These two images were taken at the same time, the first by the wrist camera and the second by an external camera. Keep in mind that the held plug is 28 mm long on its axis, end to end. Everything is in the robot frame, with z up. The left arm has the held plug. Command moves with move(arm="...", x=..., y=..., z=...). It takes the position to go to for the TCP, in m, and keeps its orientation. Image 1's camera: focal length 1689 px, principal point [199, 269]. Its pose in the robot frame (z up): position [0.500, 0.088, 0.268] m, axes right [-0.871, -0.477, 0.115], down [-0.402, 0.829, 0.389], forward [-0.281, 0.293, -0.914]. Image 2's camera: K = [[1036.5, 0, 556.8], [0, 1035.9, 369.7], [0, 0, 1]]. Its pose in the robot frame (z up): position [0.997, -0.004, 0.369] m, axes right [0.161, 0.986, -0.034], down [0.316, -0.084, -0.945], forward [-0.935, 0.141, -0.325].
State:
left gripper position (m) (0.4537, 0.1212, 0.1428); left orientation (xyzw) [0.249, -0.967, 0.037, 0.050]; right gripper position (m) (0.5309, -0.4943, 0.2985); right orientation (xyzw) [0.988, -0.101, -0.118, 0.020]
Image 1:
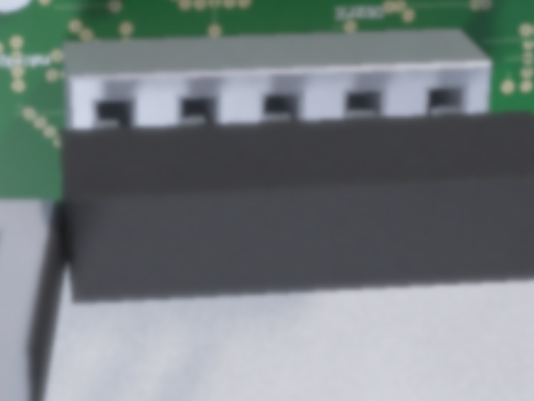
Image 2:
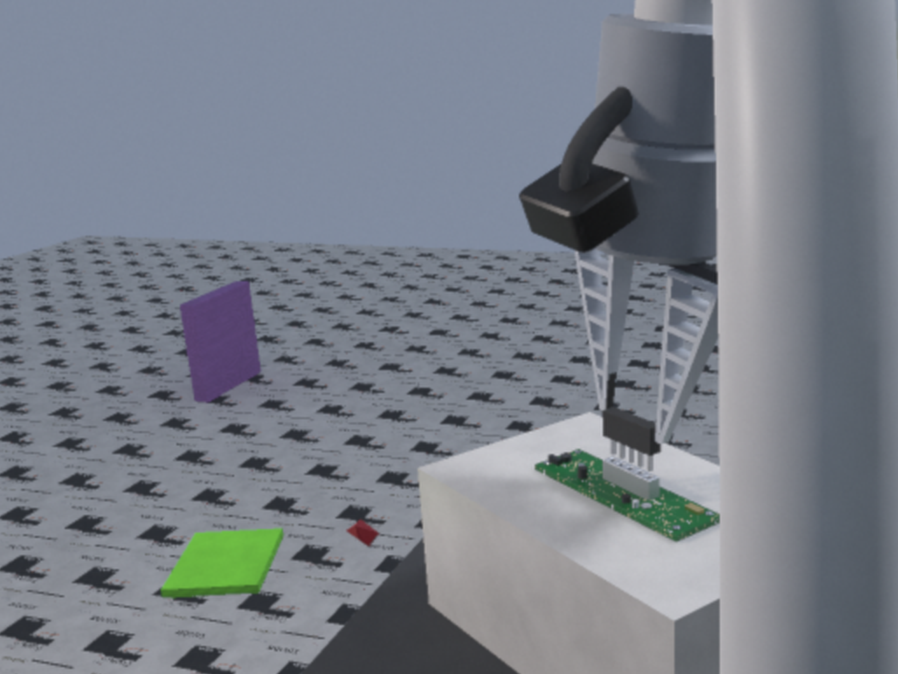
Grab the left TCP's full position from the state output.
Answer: (0.4537, 0.1212, 0.1428)

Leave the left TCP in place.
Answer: move(arm="left", x=0.4537, y=0.1212, z=0.1428)

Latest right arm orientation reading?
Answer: [0.988, -0.101, -0.118, 0.020]
